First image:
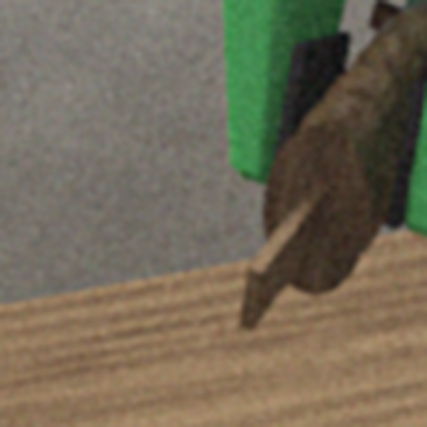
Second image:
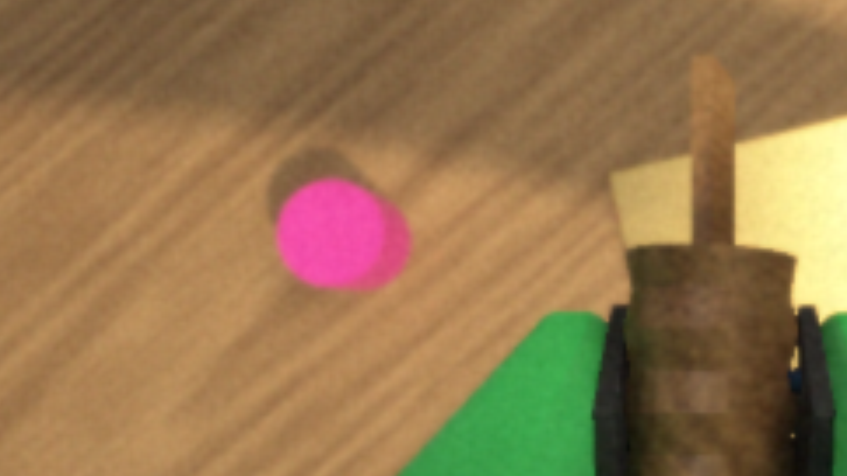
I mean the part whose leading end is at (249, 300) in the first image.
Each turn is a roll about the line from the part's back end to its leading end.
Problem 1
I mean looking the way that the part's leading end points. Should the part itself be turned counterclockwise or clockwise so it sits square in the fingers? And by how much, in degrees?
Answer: Clockwise, 11 degrees
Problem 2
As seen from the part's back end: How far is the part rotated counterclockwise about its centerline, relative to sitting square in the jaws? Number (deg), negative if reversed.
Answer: 11
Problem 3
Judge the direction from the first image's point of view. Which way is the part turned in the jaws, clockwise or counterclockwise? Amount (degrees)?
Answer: Clockwise, 11 degrees
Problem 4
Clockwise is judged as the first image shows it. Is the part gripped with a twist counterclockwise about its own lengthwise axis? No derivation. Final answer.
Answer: No
